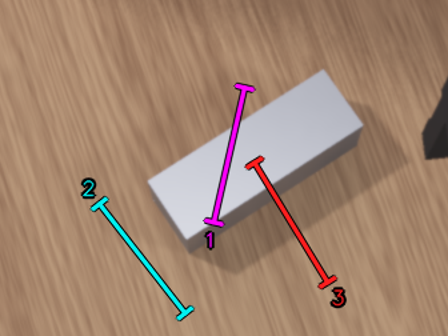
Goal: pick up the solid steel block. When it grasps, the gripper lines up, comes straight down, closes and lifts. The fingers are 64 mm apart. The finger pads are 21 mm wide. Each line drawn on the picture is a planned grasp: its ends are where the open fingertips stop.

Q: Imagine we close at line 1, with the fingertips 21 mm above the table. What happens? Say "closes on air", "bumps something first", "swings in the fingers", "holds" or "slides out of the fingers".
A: bumps something first
